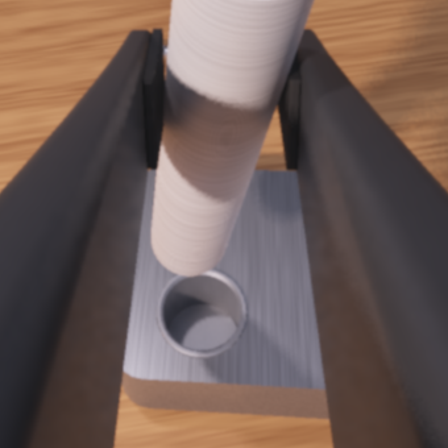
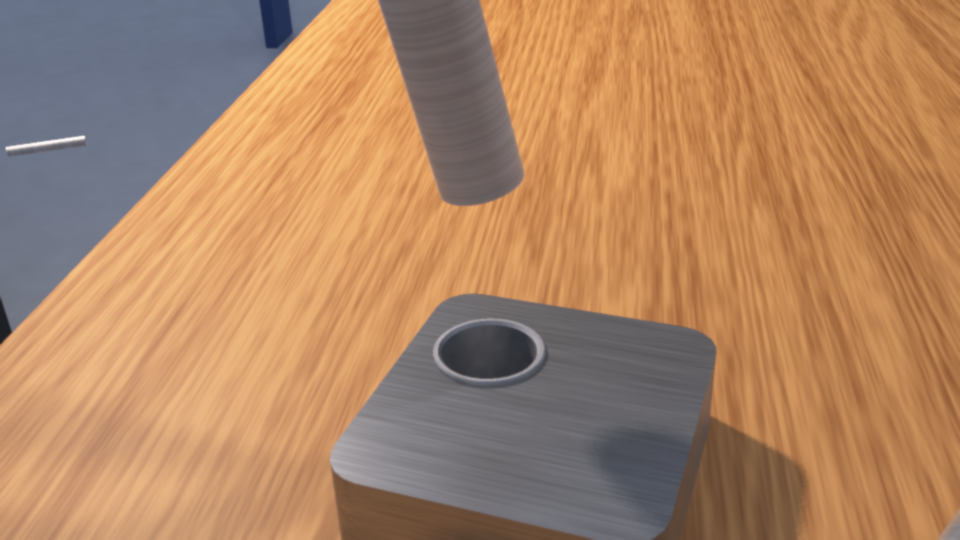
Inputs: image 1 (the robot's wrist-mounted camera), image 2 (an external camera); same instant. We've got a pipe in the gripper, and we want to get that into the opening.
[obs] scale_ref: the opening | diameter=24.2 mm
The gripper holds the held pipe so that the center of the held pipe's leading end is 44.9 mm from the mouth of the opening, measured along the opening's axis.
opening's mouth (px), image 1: [201, 309]
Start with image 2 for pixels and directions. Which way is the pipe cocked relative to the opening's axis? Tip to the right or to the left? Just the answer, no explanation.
right
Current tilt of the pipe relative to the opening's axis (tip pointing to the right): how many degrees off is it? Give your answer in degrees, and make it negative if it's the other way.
12.4
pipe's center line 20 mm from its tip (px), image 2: [459, 104]
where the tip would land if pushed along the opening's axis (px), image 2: [487, 343]
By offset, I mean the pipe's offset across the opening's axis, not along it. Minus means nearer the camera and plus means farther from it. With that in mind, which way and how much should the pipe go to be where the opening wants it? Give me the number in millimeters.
-2.4 mm
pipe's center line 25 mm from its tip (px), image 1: [197, 201]
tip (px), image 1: [189, 237]
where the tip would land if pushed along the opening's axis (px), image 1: [194, 312]
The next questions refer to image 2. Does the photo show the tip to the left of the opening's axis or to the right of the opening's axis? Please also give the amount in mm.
0.3 mm left
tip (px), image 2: [481, 182]
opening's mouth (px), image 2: [489, 348]
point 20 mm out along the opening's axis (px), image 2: [486, 280]
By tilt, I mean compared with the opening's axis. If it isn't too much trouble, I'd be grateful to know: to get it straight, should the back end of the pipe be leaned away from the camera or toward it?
Away
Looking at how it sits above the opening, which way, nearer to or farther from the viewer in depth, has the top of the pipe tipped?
Toward the viewer
